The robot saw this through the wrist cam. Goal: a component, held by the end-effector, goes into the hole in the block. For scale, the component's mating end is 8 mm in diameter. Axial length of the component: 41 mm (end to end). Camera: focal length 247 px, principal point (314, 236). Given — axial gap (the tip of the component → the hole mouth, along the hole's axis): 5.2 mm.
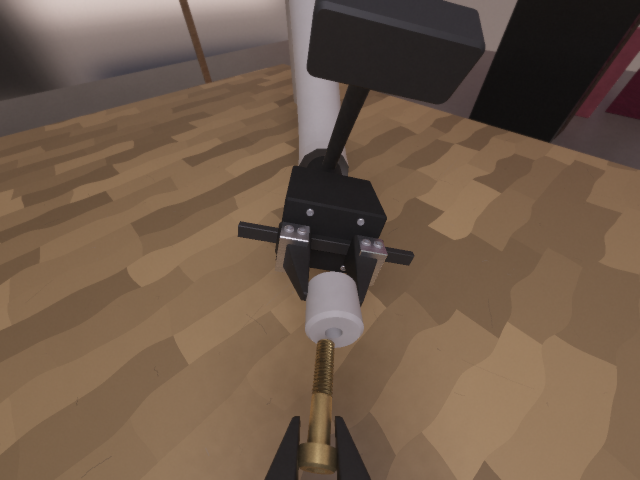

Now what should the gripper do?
Tilt the component's back end 6 degrees right and 4 degrees toward the camera, pivoting on its tip. Shift the component 3.7 mm right. Then push it straight in.
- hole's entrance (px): (333, 333)
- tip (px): (325, 343)
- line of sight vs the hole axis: 56 degrees
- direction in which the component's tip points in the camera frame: [0.10, -0.62, 0.78]
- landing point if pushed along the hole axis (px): (325, 332)
